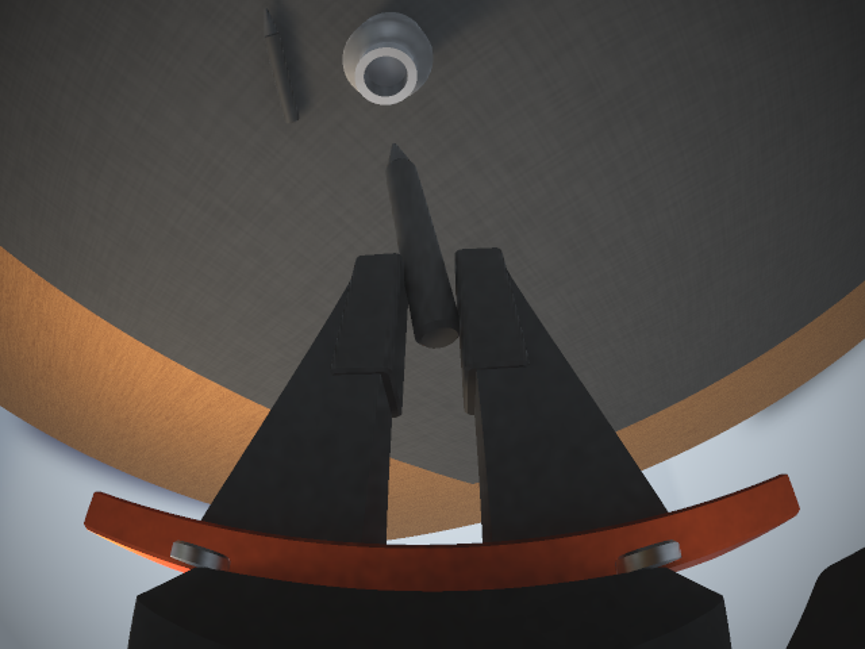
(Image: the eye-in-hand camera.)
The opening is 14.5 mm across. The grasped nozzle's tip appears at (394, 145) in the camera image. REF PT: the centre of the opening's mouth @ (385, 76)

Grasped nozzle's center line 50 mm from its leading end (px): (421, 260)
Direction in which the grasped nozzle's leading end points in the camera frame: [-0.17, -0.79, 0.58]
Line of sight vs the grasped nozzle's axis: 29°

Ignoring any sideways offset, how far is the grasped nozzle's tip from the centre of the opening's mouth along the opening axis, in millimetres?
Hard to tell from nearly end-on: roughly 8 to 22 mm. A side view would help.
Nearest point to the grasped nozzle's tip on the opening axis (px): (384, 90)
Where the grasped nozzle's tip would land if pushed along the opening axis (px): (394, 124)

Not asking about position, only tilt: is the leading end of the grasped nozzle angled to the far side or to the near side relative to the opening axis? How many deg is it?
Near side, 6°

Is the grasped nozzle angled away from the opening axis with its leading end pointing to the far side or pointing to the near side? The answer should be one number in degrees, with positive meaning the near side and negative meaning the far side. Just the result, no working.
6

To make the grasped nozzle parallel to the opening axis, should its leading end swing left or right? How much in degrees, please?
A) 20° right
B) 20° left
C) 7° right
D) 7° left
C

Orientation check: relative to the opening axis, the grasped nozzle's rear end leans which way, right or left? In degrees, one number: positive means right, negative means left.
7

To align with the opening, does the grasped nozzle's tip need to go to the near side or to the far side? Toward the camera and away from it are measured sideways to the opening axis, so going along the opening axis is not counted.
Near side
